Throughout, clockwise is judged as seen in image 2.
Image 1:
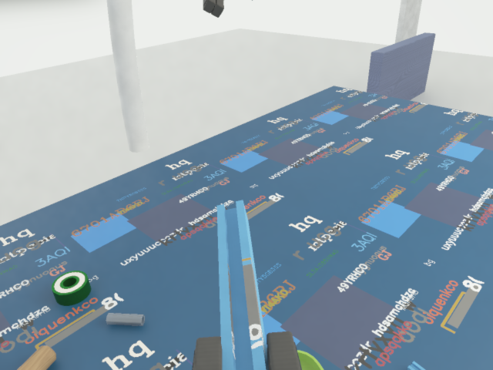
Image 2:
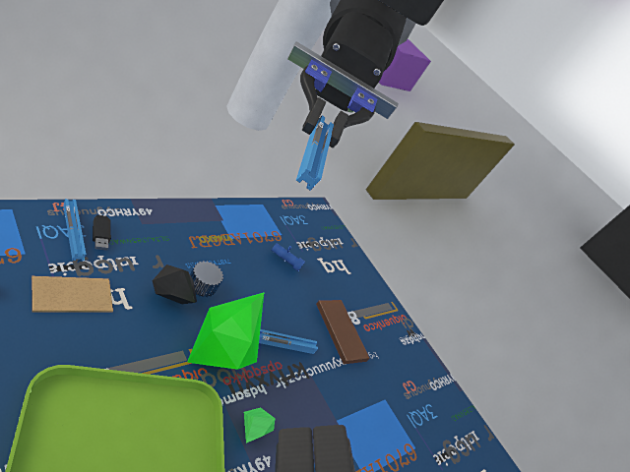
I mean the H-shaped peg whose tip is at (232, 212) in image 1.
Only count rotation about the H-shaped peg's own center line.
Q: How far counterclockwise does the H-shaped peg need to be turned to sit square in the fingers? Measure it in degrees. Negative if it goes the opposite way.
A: 9.6

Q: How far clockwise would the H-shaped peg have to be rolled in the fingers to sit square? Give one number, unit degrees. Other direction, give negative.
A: -9.6
